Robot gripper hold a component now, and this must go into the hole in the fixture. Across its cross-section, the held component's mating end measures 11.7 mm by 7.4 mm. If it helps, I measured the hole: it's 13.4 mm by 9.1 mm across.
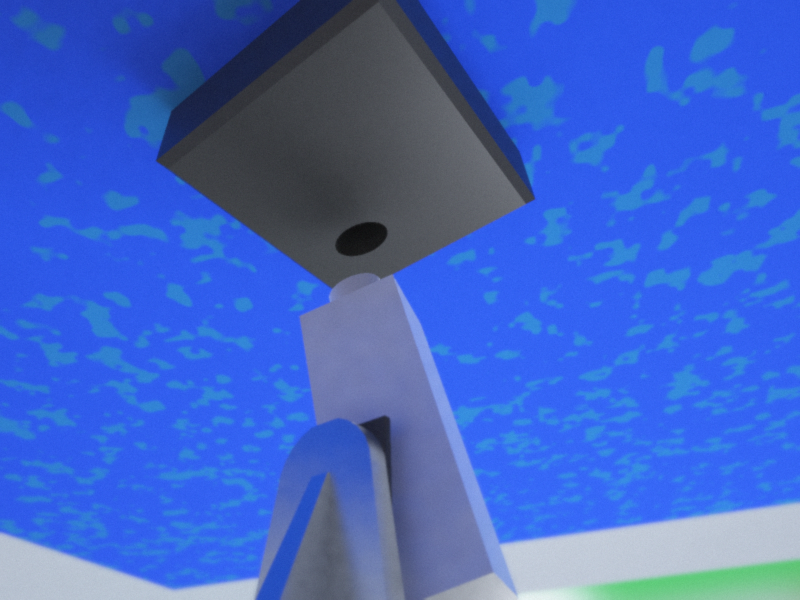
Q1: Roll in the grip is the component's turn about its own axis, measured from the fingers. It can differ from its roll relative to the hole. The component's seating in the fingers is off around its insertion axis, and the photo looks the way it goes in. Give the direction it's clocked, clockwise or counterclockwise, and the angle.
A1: clockwise, 16°
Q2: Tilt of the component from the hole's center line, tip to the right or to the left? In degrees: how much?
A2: left, 9 degrees
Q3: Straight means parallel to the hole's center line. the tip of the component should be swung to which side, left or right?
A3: right
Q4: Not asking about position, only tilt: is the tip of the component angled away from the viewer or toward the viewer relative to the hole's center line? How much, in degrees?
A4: away, 6 degrees
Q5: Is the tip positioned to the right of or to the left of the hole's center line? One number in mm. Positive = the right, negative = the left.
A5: -1.9
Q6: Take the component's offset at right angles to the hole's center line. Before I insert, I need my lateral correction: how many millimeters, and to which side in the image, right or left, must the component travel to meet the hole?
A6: 1.9 mm, right
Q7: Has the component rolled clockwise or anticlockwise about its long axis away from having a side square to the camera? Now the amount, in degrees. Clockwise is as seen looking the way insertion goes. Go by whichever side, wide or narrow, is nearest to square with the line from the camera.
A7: anticlockwise, 14 degrees
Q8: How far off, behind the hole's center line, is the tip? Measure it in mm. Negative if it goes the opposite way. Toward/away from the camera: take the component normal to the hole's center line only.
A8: 1.7
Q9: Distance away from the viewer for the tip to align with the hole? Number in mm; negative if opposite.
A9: -1.7
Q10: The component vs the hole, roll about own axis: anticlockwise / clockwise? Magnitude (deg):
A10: clockwise, 16 degrees
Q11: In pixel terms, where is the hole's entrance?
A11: (361, 239)
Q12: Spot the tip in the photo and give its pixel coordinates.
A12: (354, 287)
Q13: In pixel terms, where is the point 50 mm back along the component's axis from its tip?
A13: (413, 510)
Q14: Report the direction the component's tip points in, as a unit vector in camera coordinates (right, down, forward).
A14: [-0.24, -0.70, 0.67]
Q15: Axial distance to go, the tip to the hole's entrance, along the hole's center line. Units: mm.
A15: 12.7 mm
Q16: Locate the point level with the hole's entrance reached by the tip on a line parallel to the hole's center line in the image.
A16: (353, 245)
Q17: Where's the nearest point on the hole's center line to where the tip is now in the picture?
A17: (363, 282)
